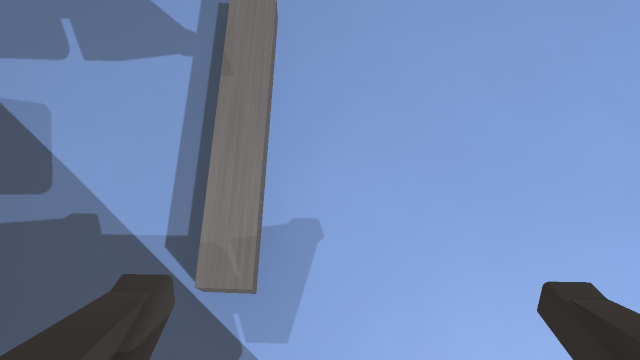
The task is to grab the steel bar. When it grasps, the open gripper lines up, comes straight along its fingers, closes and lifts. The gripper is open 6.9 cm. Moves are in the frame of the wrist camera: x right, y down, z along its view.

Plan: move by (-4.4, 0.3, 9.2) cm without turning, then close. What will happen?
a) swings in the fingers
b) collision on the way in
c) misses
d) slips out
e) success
e
